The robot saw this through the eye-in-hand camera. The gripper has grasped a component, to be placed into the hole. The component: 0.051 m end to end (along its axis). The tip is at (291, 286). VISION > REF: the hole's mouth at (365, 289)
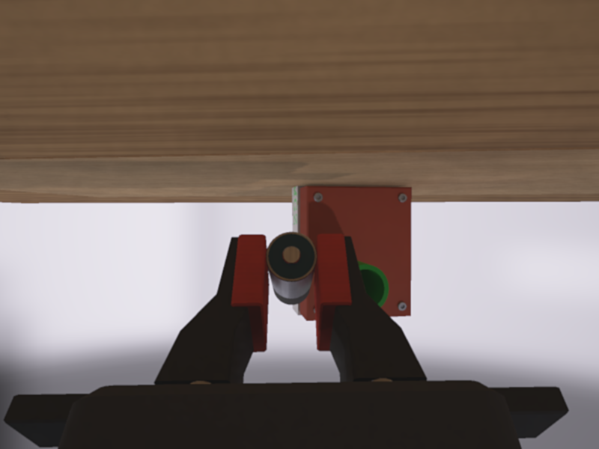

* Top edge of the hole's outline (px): (365, 269)
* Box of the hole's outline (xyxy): [345, 269, 384, 309]
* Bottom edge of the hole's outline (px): (365, 309)
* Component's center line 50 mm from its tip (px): (291, 255)
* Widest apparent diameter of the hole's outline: 41 px
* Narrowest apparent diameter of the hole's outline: 38 px
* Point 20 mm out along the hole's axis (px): (383, 298)
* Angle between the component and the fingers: 65 degrees
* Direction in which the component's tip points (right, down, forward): [-0.03, 0.30, 0.95]
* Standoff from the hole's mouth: 2.5 mm
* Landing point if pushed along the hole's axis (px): (290, 285)

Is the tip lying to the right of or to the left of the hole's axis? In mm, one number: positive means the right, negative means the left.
-30.6

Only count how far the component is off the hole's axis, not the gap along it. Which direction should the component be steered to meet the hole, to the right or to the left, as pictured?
It should be steered to the right.

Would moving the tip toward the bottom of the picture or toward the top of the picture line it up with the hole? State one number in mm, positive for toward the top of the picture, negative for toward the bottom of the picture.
-2.6

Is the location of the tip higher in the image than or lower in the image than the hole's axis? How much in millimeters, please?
Higher, 2.6 mm

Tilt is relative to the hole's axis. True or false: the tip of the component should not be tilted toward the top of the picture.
False

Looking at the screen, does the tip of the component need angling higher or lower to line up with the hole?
Higher

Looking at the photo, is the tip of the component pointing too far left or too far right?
It's pointing too far right.

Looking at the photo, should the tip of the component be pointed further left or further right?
It should be pointed further left.
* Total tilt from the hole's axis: 21 degrees
